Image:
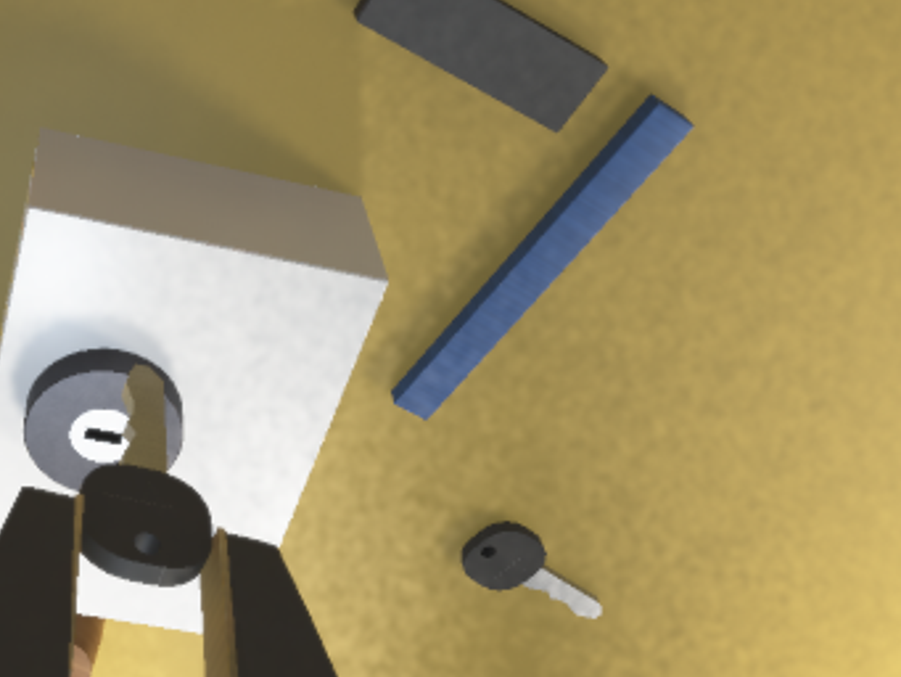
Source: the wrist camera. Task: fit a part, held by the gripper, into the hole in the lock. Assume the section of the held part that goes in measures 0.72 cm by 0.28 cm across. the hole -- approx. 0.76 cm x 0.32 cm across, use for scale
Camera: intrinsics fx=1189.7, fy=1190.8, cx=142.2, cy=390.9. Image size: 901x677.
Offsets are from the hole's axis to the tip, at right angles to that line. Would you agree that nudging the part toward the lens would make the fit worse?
Yes
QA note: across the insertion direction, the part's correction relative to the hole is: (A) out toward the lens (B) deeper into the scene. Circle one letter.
B
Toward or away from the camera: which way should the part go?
Away from the camera
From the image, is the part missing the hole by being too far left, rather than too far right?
No
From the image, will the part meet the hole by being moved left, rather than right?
Yes
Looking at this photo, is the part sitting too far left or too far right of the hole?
It's sitting too far right.
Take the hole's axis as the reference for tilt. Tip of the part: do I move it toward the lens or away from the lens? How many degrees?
Away from the lens, 2.2°
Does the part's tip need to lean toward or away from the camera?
It needs to lean away from the camera.
